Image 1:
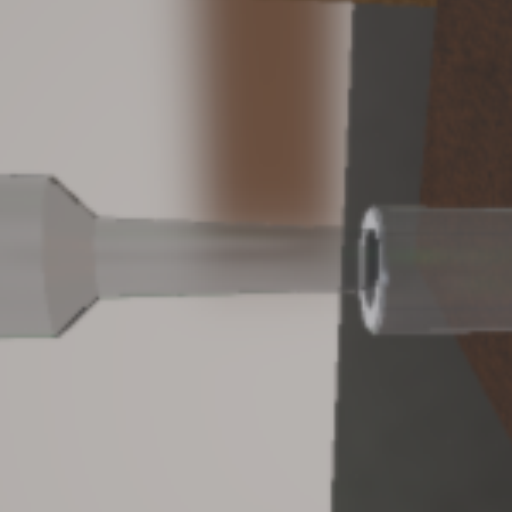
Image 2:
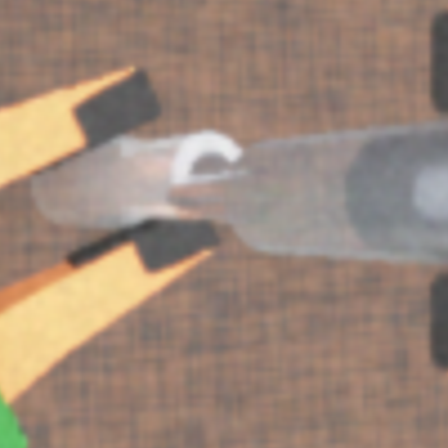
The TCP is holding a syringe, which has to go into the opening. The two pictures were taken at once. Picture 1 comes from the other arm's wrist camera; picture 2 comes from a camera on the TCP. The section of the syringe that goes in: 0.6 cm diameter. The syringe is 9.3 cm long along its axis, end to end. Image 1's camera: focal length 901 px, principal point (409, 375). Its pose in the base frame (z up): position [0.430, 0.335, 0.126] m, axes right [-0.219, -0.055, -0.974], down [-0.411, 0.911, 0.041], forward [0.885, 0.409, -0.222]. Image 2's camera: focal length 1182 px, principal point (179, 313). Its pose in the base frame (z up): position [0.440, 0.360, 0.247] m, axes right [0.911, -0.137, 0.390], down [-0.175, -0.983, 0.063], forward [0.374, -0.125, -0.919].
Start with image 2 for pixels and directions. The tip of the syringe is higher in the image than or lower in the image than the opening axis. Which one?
Lower

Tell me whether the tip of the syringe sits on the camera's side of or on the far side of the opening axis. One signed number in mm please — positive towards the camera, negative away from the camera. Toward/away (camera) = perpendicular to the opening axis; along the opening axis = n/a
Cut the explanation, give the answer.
+4.1

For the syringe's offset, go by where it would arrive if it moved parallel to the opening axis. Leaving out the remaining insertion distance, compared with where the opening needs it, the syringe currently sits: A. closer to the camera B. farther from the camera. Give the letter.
A
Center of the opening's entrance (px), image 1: (369, 270)
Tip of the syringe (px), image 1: (373, 259)
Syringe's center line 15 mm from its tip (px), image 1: (176, 258)
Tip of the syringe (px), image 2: (184, 198)
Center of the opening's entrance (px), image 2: (211, 175)
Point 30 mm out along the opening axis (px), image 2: (336, 167)
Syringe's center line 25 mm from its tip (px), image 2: (281, 196)
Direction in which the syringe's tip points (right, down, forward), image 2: [-0.39, -0.08, 0.92]
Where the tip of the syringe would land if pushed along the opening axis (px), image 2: (182, 198)
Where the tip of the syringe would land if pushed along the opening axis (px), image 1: (380, 259)
